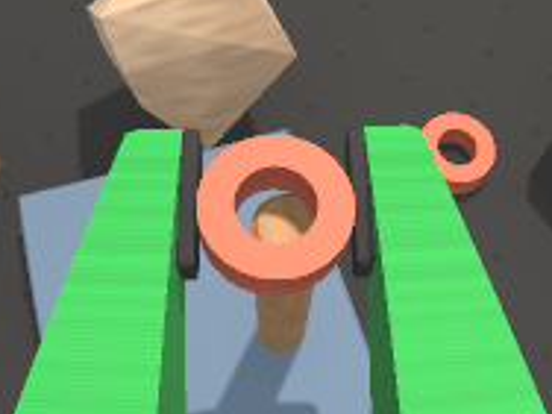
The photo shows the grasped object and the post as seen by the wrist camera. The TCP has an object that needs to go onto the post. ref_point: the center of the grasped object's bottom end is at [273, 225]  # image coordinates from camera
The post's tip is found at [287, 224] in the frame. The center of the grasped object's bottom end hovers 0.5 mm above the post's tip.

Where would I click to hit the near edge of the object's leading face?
[270, 296]
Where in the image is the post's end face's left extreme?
[257, 223]
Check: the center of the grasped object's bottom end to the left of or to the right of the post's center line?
left
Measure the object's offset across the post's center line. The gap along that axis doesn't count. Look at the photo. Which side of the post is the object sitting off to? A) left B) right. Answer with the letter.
A
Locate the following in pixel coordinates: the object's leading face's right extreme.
[347, 228]
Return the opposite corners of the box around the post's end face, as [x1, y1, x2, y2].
[257, 197, 317, 252]
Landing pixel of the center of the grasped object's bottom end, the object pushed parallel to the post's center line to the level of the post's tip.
[273, 227]
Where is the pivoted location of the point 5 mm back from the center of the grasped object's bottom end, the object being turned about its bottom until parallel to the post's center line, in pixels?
[273, 208]
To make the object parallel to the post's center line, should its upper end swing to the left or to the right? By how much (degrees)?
left, 2.3°
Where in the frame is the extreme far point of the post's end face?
[288, 197]
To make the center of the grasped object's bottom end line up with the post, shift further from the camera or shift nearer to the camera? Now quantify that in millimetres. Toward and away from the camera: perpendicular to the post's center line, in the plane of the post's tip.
0 mm
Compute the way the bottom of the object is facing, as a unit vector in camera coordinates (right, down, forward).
[-0.05, 0.58, 0.81]
